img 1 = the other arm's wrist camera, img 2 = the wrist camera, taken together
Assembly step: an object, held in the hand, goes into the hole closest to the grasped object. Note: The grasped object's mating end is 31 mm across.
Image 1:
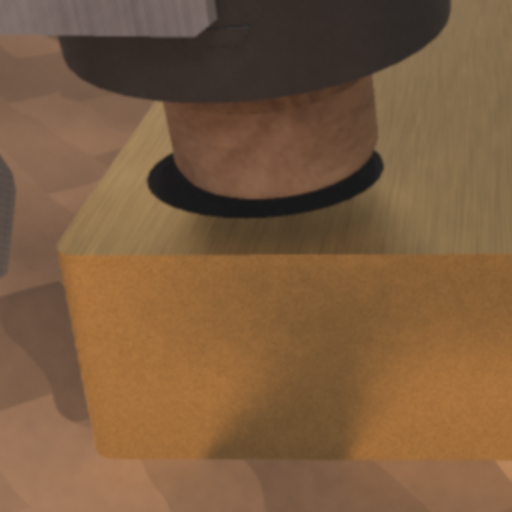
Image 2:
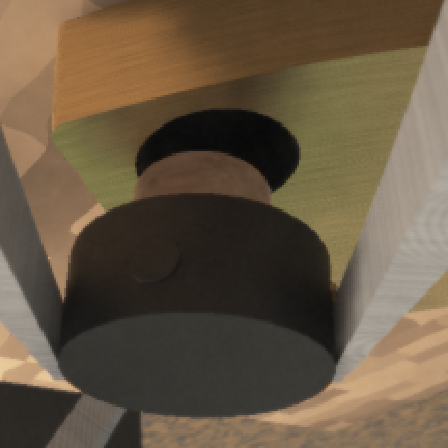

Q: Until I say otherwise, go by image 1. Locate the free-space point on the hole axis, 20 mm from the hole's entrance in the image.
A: (254, 44)

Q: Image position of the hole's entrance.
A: (266, 170)

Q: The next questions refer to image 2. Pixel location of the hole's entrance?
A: (217, 163)

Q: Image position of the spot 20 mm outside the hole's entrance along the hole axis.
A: (226, 236)

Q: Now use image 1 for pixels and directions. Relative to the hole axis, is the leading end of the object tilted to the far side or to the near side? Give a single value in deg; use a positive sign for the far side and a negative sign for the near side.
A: 5

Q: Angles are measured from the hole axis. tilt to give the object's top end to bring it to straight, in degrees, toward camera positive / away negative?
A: -5°

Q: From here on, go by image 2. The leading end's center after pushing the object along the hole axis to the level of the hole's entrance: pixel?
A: (200, 175)

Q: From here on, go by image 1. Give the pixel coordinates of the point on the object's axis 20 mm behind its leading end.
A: (258, 24)

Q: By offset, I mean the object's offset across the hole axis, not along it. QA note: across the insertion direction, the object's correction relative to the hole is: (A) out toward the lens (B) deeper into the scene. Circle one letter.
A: B

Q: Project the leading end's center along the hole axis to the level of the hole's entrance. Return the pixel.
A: (280, 181)

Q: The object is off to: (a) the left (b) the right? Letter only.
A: b

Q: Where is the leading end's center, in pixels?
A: (278, 151)

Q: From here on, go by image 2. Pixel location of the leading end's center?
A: (202, 192)
